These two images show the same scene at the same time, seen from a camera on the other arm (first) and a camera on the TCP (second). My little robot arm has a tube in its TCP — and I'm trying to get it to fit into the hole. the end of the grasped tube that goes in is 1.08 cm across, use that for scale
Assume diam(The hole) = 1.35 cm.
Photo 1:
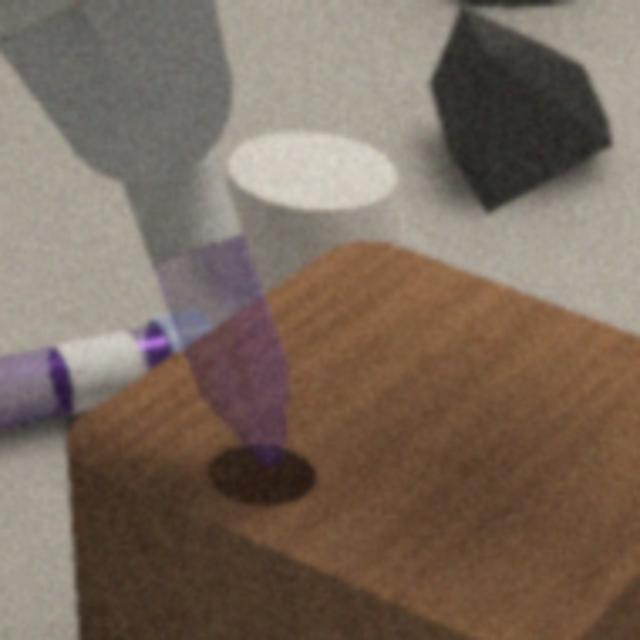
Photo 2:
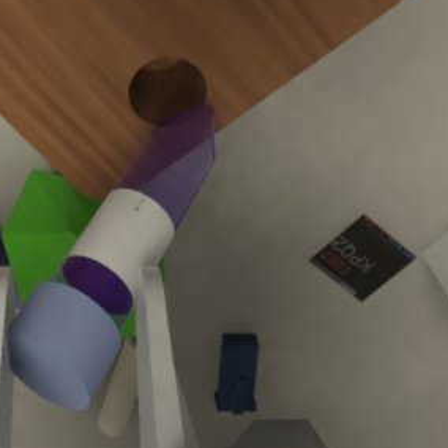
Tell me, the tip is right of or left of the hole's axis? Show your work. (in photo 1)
Tip at (274, 462), hole at (261, 474)
Gap along the axis ≈ 5.4 mm
Pushed straight in, it lands at (272, 501)
Its miss has a component of 11.7 px right
Scale that way ≈ 8.3 px/mm
Offset = 11.7 / 8.3 = 1.4 mm
Answer: right
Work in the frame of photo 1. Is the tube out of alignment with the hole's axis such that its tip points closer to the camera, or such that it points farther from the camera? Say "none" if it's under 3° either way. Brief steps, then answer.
If it were straight, the tube would be seen about 57° from end-on
It's seen about 84° from end-on
Its back end leans 84 - 57 = 27° farther from the camera, so its tip points closer to the camera
Answer: closer
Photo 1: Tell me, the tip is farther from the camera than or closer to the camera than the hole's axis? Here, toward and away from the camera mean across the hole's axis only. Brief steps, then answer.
Photo 1: tip at (274, 462), hole at (261, 474)
Photo 2: tip at (206, 109), hole at (167, 92)
Let g be the gap along the axis, d the offset away from photo 1's camera, and s the offset to the right in photo 1
s ≈ 1.4 mm
In photo 1 it looks 1.4 mm out along the axis: 0.83 g + 0.55 d = 1.4
In photo 2 it looks 5.6 mm across the axis (right is positive): -0.86 d + 0.51 s = 5.6
Solving: g = 5.5 mm, d = -5.7 mm
Answer: closer
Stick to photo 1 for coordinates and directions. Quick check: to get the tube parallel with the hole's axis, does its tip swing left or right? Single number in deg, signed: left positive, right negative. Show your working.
Tip at (274, 462)
30 mm back along its center line: (180, 203)
If it were straight, that would be at (282, 218)
The difference has a component of 104.9 px left
At about 9.27 px/mm, that's 104.9 / 9.27 = 11.3 mm
Its back end leans asin(11.3 / 30) = 22° that way, so its tip points right
Answer: +22
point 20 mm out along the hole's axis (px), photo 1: (266, 324)
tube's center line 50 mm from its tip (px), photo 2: (46, 366)
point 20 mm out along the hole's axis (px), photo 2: (182, 155)
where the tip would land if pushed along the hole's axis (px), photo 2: (201, 93)
